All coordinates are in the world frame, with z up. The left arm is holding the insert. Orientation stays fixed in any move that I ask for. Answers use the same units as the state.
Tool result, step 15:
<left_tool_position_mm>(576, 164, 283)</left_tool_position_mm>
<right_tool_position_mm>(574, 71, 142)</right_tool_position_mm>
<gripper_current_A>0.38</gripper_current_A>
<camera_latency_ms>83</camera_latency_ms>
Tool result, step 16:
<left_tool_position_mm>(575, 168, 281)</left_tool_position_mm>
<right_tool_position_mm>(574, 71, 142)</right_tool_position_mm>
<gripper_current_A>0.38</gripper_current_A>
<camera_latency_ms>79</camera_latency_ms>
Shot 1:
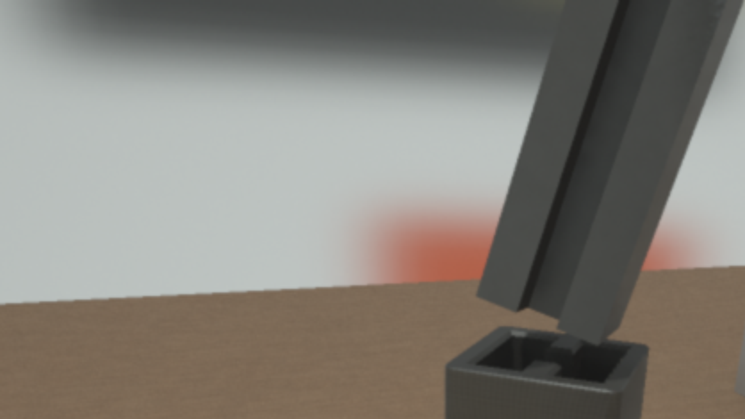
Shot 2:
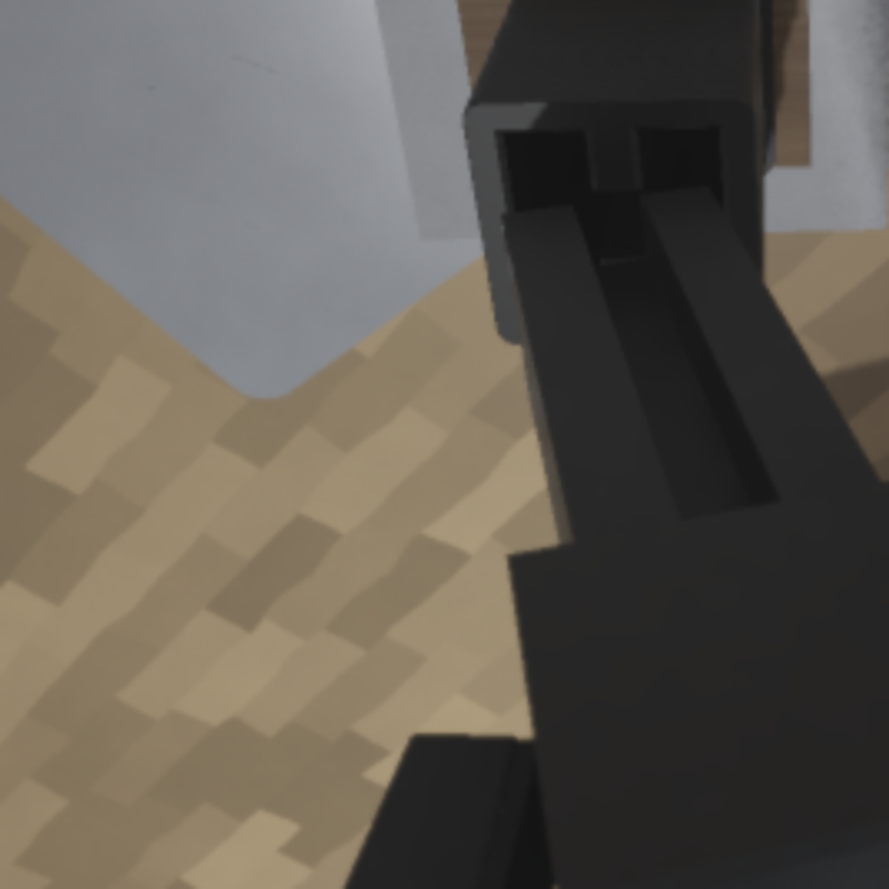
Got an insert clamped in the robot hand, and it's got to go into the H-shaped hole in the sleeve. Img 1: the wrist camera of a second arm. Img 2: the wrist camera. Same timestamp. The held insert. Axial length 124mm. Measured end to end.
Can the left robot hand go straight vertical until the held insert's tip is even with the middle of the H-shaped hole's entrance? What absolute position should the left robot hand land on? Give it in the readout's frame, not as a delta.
(575, 168, 270)

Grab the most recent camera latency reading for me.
79 ms

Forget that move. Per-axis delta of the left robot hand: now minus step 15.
(-1, 4, -2)

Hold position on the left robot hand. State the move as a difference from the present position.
(0, 0, 0)
